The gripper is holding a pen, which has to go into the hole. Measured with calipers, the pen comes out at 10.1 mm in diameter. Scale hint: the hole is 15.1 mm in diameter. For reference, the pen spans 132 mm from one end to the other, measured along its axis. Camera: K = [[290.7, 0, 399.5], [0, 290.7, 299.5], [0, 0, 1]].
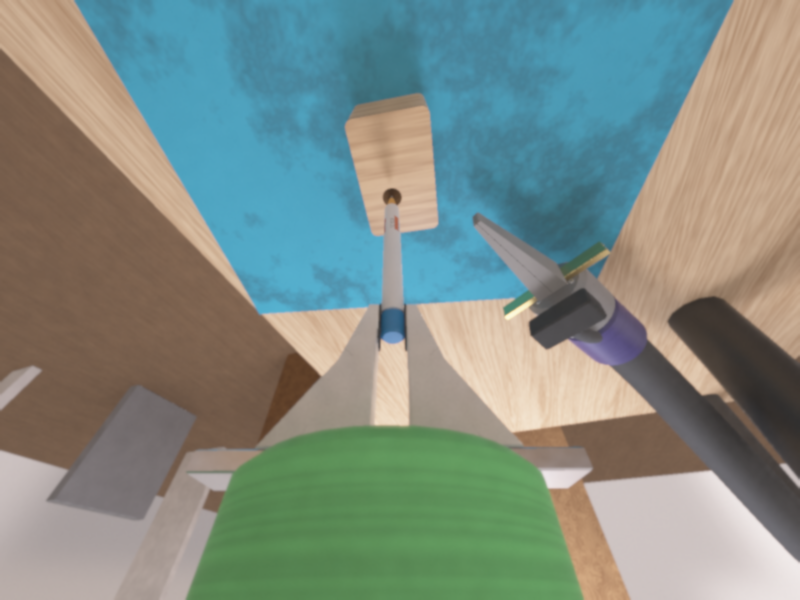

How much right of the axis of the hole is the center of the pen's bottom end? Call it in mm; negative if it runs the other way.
-0.4
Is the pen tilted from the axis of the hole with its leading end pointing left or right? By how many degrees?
Left, 1°
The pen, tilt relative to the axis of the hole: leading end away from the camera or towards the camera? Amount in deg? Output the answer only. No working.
Towards, 1°
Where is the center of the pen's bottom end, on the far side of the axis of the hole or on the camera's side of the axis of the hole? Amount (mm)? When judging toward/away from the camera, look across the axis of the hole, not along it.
Camera's side, 5.2 mm
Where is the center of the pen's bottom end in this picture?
(391, 196)
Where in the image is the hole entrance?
(392, 197)
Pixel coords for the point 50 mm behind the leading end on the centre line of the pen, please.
(392, 232)
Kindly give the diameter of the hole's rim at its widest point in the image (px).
19 px
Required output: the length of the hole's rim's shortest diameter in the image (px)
19 px
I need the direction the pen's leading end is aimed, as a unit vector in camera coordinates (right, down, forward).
[-0.02, -0.70, 0.72]
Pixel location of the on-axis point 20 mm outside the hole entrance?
(391, 209)
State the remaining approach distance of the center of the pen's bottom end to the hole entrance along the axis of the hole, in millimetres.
9.7 mm
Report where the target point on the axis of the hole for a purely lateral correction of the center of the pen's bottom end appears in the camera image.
(391, 203)
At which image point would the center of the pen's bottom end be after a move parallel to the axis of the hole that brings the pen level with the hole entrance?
(391, 191)
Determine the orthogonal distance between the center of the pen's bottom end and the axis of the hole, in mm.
5.2 mm
